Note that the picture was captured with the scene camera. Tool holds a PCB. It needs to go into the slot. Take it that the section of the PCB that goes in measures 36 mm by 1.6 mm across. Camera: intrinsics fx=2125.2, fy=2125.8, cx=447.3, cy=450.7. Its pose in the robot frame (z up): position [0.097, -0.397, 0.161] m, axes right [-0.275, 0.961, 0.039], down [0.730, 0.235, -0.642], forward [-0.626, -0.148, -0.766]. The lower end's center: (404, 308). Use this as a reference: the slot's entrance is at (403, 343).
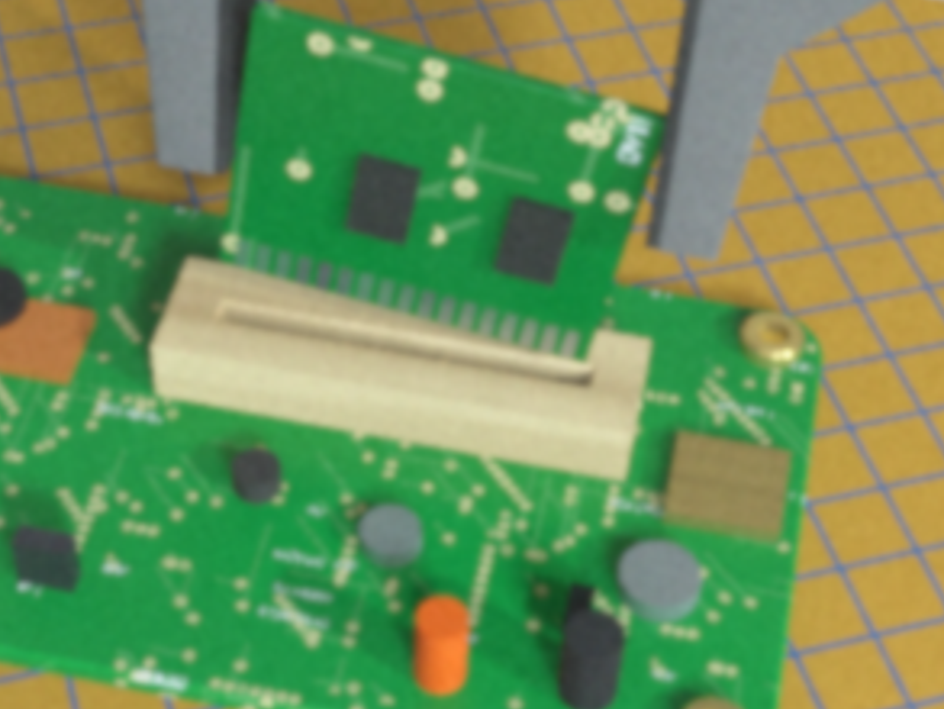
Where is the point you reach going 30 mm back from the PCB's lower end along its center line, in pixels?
(460, 72)
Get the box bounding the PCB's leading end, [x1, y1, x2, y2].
[219, 252, 587, 365]
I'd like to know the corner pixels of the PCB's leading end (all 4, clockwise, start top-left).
(224, 252), (587, 353), (585, 365), (219, 263)
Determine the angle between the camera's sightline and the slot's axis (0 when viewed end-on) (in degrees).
43°
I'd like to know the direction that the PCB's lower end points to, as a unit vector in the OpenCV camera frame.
[-0.17, 0.61, 0.77]
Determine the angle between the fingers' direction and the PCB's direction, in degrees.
16°
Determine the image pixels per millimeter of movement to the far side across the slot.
7.6
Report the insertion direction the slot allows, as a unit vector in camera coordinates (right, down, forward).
[-0.04, 0.64, 0.77]
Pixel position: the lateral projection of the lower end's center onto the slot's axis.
(404, 308)
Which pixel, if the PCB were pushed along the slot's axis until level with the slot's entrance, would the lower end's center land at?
(403, 343)
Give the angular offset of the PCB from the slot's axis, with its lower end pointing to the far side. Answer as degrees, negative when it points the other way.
1
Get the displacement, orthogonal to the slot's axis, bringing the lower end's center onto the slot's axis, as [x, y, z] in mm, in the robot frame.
[0.0, 0.0, 0.0]
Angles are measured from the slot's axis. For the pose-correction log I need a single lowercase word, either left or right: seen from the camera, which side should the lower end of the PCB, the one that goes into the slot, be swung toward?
right
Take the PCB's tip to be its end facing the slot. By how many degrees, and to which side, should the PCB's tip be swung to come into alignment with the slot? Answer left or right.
8 degrees, right
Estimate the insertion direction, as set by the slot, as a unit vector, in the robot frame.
[0.00, 0.00, -1.00]
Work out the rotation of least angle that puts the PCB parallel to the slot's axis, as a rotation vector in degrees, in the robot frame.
[8, 1, 0]
